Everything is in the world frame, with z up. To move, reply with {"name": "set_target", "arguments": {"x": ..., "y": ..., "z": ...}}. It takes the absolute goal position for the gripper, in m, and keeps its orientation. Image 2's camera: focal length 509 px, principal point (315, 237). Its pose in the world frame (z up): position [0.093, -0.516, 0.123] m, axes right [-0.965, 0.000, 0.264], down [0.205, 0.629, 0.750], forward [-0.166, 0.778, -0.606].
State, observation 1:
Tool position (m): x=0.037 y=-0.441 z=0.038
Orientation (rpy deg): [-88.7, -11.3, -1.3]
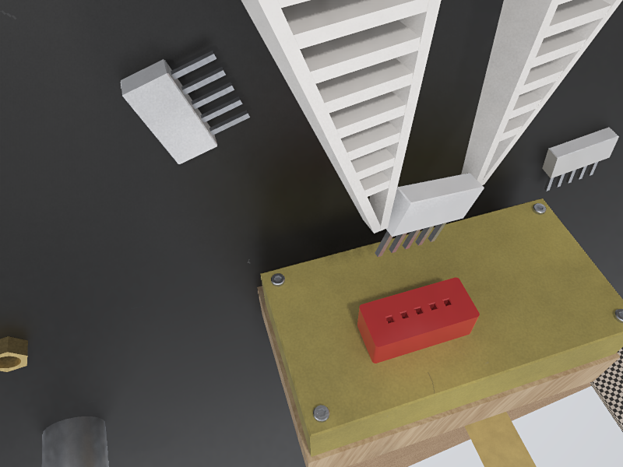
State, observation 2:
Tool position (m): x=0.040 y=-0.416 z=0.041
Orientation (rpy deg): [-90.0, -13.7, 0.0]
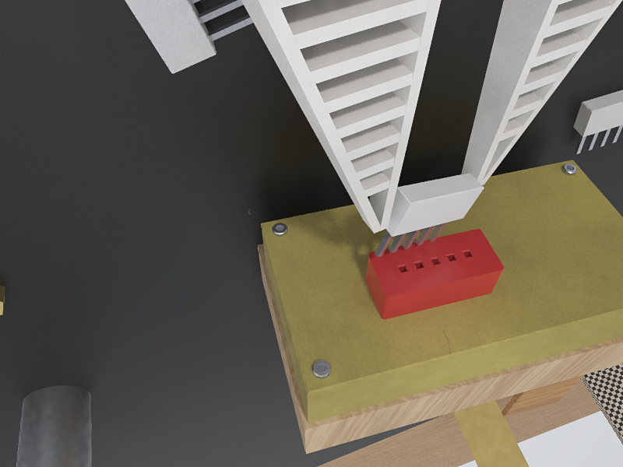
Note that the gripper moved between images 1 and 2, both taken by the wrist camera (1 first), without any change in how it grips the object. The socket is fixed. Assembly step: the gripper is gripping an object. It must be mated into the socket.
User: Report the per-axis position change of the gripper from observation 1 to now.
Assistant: x=0.003 y=0.025 z=0.003
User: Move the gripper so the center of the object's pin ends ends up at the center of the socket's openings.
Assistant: {"name": "set_target", "arguments": {"x": 0.032, "y": -0.413, "z": 0.046}}
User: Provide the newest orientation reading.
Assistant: [-90.0, -13.7, 0.0]
